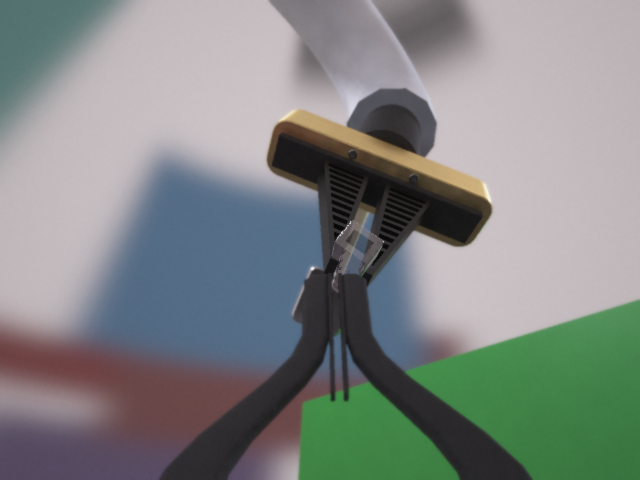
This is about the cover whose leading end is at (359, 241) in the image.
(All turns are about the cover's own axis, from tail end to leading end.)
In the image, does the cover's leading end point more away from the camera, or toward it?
Toward
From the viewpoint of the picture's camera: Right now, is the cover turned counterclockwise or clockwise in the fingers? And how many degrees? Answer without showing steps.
16° clockwise
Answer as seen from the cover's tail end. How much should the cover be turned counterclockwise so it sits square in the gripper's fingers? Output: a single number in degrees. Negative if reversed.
-16
